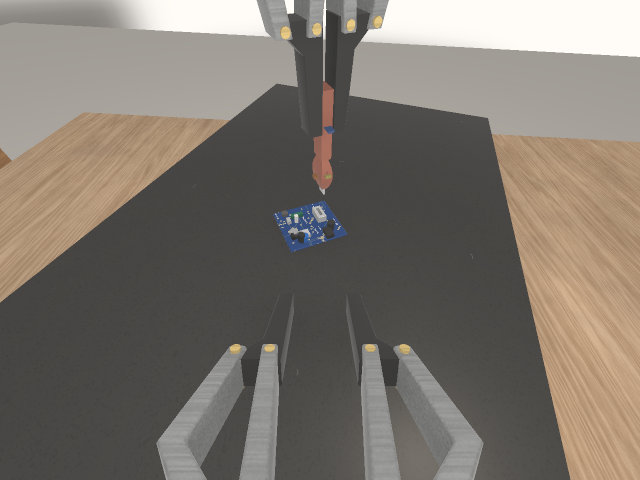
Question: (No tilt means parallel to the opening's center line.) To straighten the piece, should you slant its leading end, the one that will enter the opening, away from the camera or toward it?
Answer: toward
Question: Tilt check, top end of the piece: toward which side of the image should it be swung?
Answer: Right
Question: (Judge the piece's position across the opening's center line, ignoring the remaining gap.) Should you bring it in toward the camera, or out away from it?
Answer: Out away from it
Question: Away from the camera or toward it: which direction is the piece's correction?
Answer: Away from the camera.
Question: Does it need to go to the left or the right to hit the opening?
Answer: left
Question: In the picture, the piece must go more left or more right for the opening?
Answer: More left
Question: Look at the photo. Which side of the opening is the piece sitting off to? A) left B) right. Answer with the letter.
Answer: B
